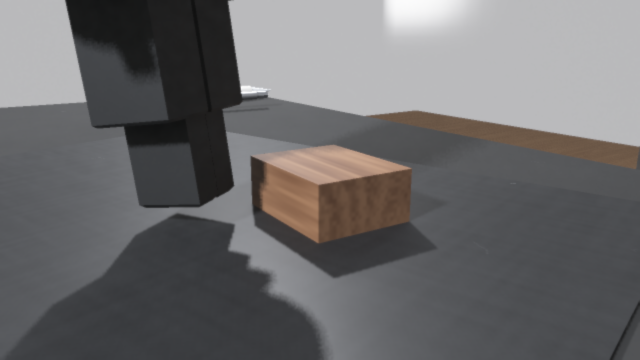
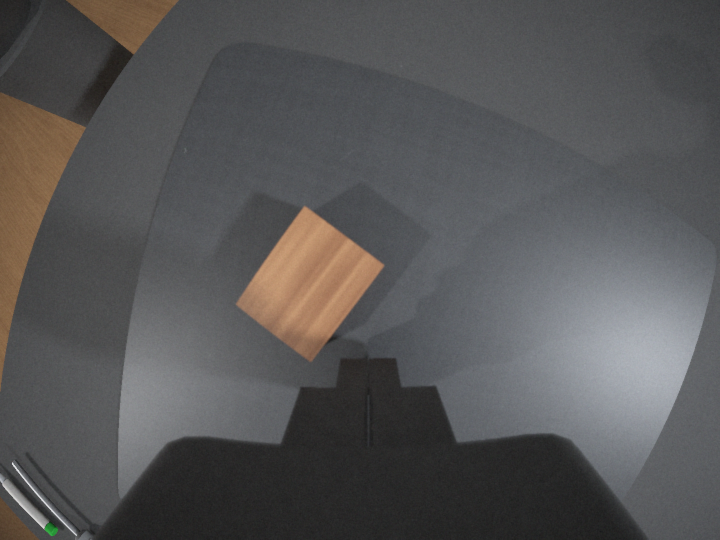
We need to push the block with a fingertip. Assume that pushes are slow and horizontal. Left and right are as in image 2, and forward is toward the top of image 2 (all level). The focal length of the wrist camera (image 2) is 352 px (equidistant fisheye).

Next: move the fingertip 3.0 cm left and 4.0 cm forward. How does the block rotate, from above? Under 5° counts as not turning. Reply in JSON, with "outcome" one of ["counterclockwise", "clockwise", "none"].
{"outcome": "clockwise"}

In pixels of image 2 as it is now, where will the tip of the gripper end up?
(292, 285)

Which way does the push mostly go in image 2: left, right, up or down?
up

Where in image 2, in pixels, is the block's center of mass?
(310, 283)

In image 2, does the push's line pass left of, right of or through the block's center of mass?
Left of it
